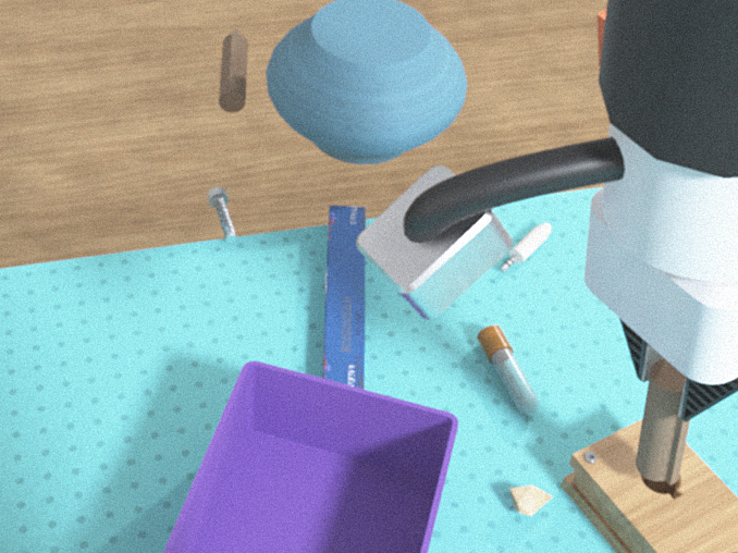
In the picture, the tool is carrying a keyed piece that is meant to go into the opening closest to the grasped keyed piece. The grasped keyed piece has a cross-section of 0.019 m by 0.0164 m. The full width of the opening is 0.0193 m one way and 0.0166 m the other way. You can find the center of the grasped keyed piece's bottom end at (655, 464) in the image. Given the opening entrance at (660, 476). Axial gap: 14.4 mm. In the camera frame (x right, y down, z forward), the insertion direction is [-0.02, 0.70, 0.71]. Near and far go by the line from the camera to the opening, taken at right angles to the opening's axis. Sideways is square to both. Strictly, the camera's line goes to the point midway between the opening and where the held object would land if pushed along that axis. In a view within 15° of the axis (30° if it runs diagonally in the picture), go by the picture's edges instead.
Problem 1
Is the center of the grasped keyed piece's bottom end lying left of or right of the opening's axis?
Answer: left
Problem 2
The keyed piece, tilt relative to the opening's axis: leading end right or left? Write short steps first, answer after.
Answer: Leading end at (655, 464)
50 mm back along its center line: (669, 390)
If it were straight, that would be at (689, 393)
The difference has a component of 19.1 px left
At about 2.73 px/mm, that's 19.1 / 2.73 = 7.0 mm
Its top leans asin(7.0 / 50) = 8° that way, so its leading end points right
Answer: right
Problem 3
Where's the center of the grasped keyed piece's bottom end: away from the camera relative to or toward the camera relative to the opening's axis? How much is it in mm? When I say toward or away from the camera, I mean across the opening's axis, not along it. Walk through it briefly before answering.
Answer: Leading end at (655, 464), opening at (660, 476)
Gap along the axis ≈ 14.4 mm
Pushed straight in, it lands at (647, 483)
Its miss has a component of 12.2 px toward the camera
Scale that way ≈ 1.84 px/mm
Offset = 12.2 / 1.84 = 6.6 mm
Answer: toward, 6.6 mm
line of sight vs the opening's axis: 38°
